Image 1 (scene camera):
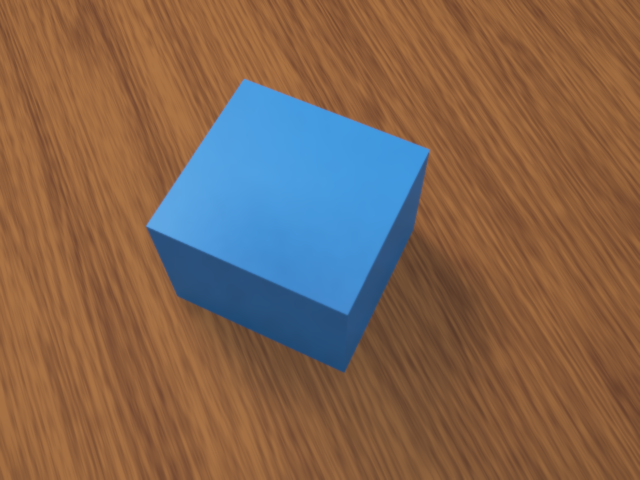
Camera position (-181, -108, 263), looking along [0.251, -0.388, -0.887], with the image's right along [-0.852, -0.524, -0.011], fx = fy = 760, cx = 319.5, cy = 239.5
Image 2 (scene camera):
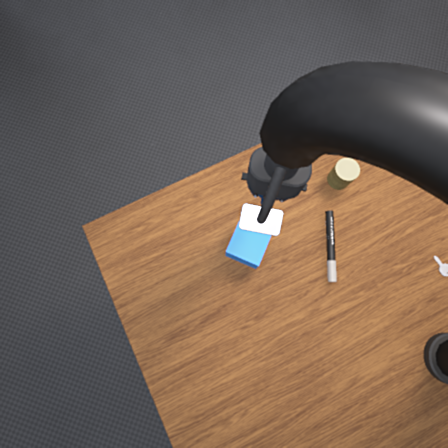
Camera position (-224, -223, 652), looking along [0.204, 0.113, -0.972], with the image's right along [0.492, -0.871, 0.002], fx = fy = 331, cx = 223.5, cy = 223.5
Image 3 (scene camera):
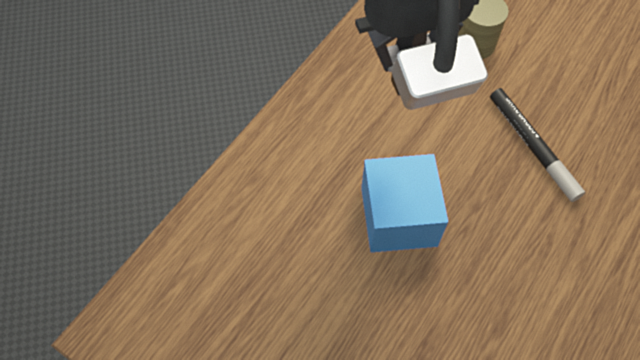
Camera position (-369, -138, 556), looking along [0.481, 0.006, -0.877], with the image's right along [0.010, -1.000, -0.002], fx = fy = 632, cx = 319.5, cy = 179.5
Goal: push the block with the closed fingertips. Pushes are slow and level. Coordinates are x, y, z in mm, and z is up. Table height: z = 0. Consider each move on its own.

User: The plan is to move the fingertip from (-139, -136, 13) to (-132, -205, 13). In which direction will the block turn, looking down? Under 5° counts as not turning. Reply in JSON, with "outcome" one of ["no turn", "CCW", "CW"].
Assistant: {"outcome": "CCW"}

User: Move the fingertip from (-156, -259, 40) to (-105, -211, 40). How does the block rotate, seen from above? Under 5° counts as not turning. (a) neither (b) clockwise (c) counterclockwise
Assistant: c

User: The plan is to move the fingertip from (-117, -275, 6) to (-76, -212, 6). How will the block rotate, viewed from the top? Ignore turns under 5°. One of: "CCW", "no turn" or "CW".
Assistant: CCW
